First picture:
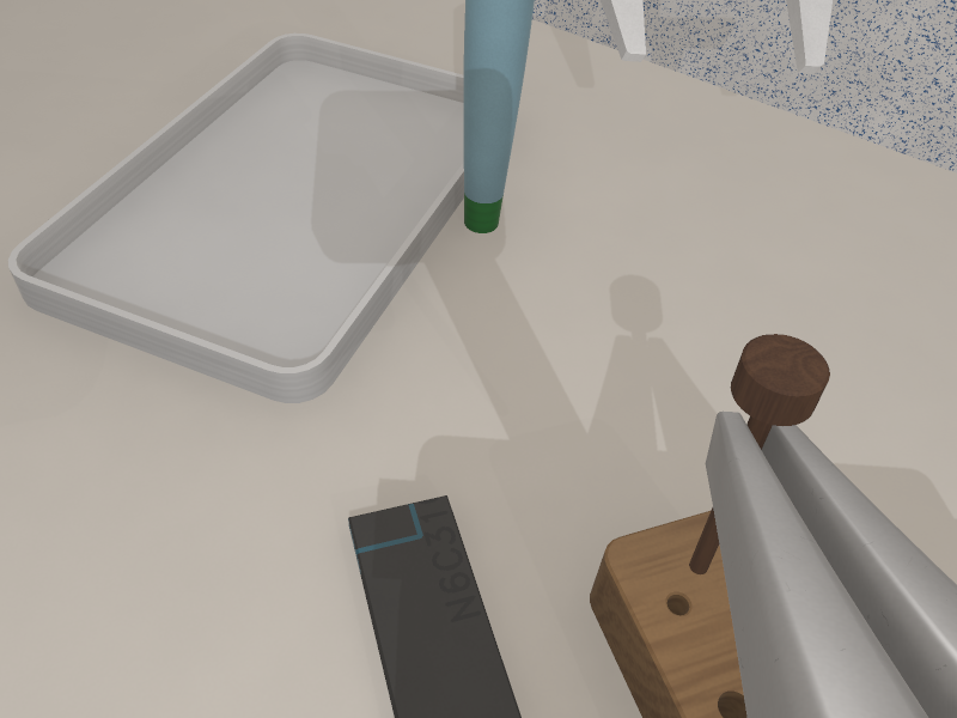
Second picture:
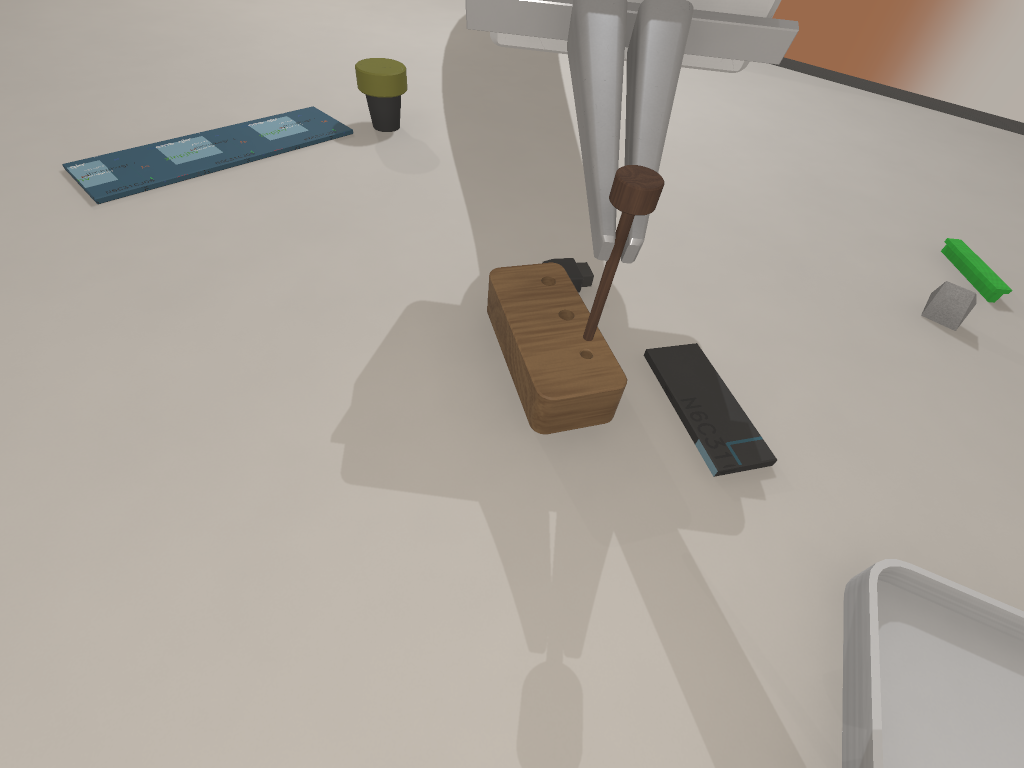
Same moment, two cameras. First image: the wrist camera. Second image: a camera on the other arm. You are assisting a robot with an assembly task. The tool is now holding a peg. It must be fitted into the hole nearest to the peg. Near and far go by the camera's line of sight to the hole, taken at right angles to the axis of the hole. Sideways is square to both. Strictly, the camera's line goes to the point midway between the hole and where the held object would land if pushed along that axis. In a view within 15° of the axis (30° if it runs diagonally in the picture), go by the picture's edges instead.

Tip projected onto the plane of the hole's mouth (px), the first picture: (685, 591)
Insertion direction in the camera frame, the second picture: [-0.09, 0.66, 0.75]
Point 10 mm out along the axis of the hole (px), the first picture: (689, 584)
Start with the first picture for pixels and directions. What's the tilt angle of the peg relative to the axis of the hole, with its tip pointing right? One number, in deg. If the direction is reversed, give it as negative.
2
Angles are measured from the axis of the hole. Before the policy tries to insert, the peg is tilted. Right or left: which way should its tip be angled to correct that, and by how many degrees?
Left, 2 degrees
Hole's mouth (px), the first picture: (678, 603)
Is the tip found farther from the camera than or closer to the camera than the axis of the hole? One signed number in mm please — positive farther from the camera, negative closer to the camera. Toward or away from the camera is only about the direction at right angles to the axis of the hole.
3.9
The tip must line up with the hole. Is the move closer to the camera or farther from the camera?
Closer
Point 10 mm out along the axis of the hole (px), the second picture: (591, 336)
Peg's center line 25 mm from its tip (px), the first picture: (724, 505)
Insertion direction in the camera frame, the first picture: [-0.05, 0.67, 0.74]
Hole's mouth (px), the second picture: (586, 353)
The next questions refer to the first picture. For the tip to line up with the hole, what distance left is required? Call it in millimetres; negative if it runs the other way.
0.1
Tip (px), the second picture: (587, 338)
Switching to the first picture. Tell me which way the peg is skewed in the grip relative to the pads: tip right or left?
Right
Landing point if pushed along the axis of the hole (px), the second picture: (582, 358)
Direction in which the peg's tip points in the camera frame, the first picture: [-0.03, 0.70, 0.72]
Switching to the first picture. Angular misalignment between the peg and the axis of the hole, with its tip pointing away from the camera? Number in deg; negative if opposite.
-1
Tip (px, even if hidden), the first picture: (698, 567)
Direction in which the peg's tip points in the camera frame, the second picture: [-0.11, 0.64, 0.76]
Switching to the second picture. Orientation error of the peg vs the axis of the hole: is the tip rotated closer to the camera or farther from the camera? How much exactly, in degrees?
1 degree farther
